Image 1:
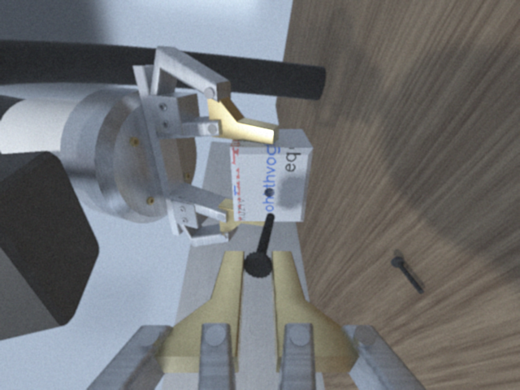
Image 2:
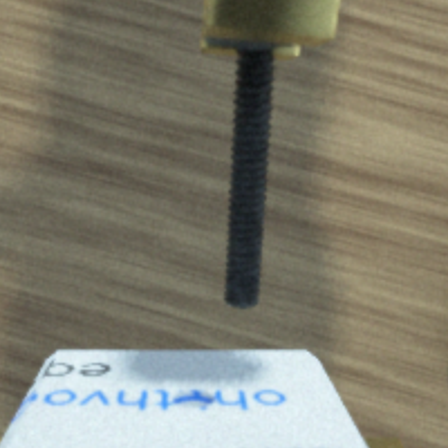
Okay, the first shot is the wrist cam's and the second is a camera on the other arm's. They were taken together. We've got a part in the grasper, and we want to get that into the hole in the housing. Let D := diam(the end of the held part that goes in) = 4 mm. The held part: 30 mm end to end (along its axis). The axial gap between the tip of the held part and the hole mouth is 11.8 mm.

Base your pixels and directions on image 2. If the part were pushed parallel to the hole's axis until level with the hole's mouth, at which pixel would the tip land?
(238, 397)
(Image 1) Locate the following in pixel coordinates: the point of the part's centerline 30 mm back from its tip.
(257, 268)
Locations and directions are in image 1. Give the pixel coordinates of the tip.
(270, 216)
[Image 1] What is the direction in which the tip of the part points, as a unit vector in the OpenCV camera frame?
[0.18, -0.52, 0.84]
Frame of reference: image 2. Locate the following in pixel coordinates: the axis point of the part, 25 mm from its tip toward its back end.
(255, 66)
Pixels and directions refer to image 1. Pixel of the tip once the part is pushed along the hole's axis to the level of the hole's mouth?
(269, 202)
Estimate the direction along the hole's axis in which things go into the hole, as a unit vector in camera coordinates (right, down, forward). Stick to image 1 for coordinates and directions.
[-0.01, -0.52, 0.86]
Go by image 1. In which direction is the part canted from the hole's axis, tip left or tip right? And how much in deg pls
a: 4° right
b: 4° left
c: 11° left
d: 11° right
d
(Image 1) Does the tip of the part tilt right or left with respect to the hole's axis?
right
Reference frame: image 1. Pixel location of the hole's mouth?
(269, 192)
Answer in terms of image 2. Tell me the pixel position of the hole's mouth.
(193, 398)
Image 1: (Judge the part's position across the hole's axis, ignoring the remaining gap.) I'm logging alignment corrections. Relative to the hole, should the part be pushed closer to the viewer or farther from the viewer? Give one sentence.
It should be pushed closer to the viewer.
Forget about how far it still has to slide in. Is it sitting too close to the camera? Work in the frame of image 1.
No
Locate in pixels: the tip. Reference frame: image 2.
(241, 301)
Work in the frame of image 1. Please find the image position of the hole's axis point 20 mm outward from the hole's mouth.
(271, 217)
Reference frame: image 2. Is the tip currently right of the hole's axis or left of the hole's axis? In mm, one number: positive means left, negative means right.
-5.3
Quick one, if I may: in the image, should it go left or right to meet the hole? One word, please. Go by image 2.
left
